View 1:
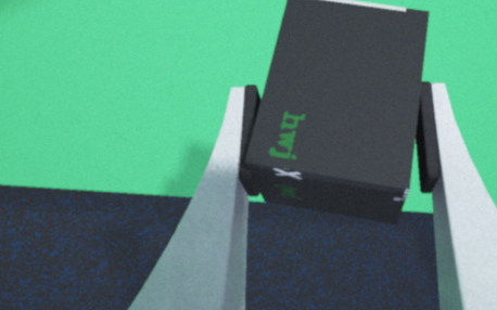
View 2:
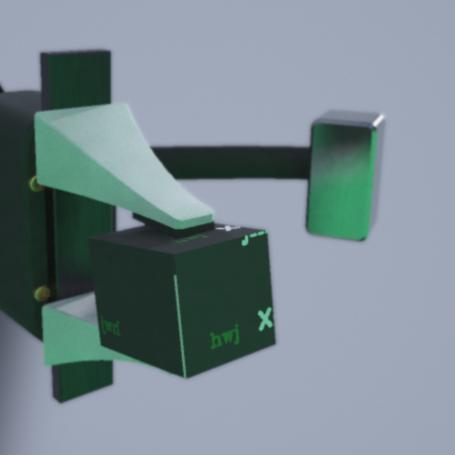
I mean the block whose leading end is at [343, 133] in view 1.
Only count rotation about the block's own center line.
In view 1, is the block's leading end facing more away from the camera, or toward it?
away
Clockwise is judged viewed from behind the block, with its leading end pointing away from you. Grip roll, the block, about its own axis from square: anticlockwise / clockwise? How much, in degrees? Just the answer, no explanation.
11 degrees clockwise
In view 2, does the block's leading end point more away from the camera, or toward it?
toward
